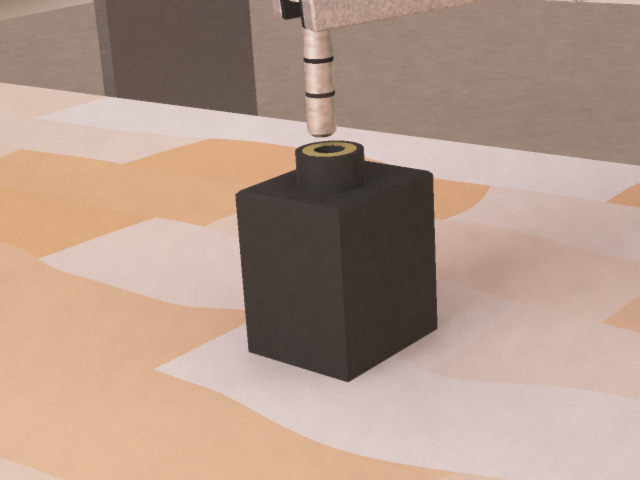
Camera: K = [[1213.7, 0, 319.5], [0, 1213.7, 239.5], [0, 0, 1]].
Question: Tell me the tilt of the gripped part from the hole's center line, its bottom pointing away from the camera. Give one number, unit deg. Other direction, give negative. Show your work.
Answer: Bottom at (322,134)
20 mm back along its center line: (317,44)
If it were straight, that would be at (316,43)
The difference has a component of 0.7 px closer to the camera
At about 0.82 px/mm, that's 0.7 / 0.82 = 0.9 mm
Its back end leans asin(0.9 / 20) = 3° that way, so its bottom points farther from the camera
Answer: 3
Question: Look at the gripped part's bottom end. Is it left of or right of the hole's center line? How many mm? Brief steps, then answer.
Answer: Bottom at (322,134), hole at (329,149)
Gap along the axis ≈ 2.2 mm
Pushed straight in, it lands at (322,144)
Its miss has a component of 6.4 px left
Scale that way ≈ 4.6 px/mm
Offset = 6.4 / 4.6 = 1.4 mm
Answer: left, 1.4 mm
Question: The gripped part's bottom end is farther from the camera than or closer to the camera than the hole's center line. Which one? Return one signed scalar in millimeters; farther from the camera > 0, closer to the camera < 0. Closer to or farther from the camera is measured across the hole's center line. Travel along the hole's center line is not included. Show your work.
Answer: Bottom at (322,134), hole at (329,149)
Gap along the axis ≈ 2.2 mm
Pushed straight in, it lands at (322,144)
Its miss has a component of 5.2 px farther from the camera
Scale that way ≈ 1.18 px/mm
Offset = 5.2 / 1.18 = 4.4 mm
Answer: 4.4
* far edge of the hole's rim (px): (329,145)
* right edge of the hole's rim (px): (345,148)
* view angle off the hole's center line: 75°
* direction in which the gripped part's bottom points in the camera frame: [0.05, 0.93, 0.37]
